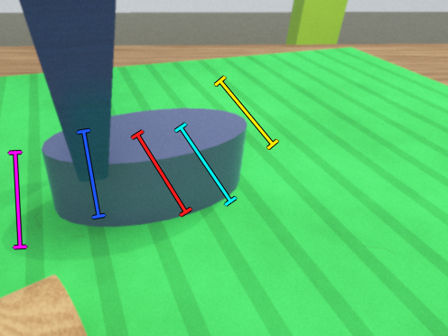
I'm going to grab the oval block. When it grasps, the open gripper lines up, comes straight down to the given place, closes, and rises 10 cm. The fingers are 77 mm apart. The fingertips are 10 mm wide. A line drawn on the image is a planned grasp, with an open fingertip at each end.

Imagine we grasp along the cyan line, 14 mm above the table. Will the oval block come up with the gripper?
Yes.
